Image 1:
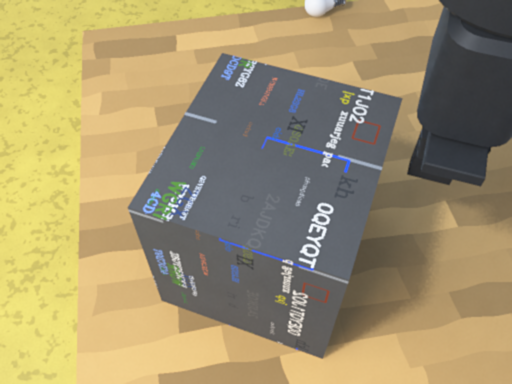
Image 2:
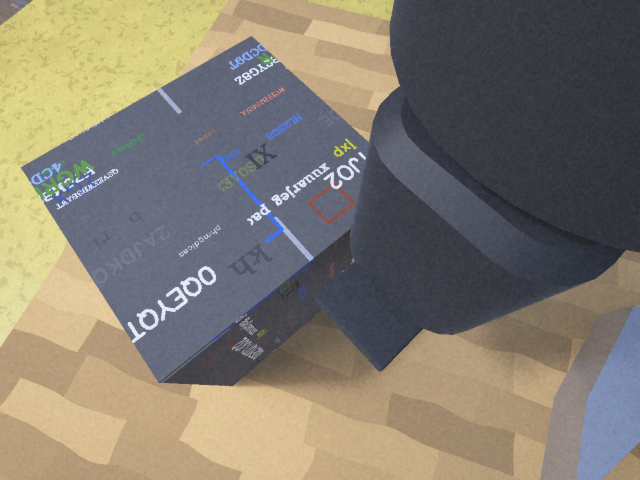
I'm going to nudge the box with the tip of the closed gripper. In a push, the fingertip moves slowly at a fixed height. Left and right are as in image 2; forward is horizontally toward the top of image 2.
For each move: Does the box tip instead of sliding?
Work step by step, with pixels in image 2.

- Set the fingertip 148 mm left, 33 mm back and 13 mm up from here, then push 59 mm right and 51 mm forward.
Center of mass: (241, 229)
Path: (15, 358) to (200, 227)
The push is 72 mm up, and the edge of the base is 51 mm past the center of mass.
Tipping takes table friction over about 0.7, and most tables have less.
Answer: No.
